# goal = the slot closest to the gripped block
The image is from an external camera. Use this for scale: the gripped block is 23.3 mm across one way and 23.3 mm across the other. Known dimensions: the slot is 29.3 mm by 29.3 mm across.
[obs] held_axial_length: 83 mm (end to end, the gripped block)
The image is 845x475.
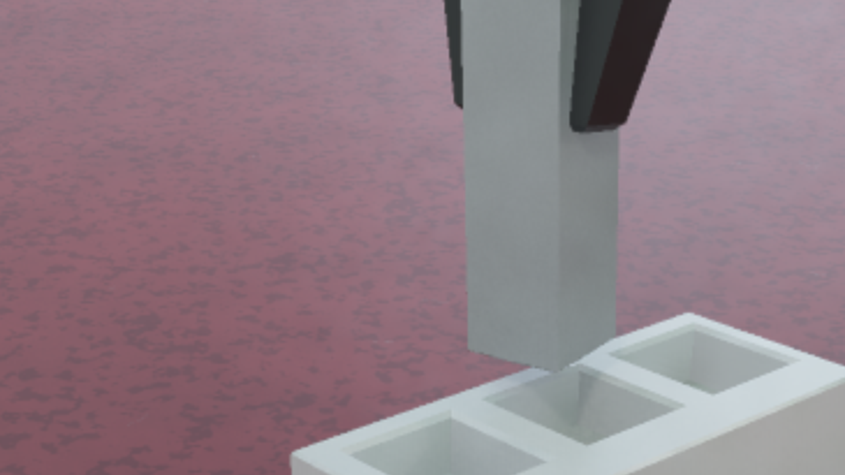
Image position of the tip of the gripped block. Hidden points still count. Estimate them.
(541, 346)
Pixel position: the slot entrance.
(583, 402)
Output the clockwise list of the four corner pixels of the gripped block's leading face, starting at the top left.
(472, 352), (527, 321), (611, 340), (557, 373)
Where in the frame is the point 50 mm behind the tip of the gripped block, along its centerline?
(542, 123)
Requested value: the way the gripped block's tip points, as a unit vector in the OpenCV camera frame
[0.05, 0.90, 0.44]
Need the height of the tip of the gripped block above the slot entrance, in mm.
9.2 mm
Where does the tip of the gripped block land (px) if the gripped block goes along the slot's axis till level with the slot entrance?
(540, 384)
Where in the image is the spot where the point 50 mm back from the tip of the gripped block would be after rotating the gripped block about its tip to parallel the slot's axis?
(553, 122)
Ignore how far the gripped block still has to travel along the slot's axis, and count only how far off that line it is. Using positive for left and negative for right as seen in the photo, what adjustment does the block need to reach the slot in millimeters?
-9.7 mm
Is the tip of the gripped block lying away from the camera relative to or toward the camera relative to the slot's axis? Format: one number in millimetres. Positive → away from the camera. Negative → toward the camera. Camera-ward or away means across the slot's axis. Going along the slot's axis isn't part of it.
8.6
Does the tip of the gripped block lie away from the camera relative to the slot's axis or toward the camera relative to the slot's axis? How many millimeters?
away, 8.6 mm
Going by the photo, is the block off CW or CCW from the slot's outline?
It's off 11° CCW.
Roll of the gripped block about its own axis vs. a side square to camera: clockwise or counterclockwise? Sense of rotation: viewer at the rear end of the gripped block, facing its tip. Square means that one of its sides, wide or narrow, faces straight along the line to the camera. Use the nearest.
clockwise
